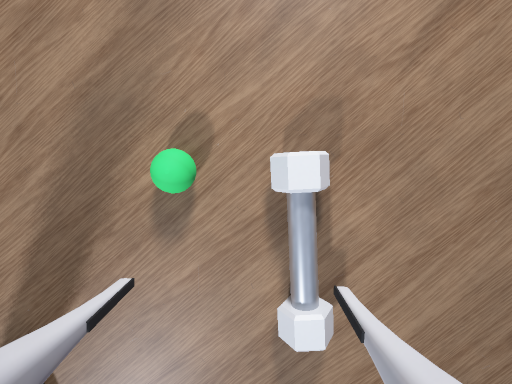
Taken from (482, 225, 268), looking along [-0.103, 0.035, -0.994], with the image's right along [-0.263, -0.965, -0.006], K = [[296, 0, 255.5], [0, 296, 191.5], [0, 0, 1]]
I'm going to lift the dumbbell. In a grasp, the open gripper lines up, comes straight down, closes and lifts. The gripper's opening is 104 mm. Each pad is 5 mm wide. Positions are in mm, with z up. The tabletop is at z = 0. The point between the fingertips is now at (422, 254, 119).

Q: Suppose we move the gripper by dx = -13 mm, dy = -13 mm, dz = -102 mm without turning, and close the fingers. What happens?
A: It's held firmly, and lifts cleanly.

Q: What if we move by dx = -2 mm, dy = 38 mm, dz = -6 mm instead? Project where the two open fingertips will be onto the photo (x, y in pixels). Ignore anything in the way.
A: (73, 298) and (263, 305)

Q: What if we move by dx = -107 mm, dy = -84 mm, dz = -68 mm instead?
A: (315, 347) and (448, 352)
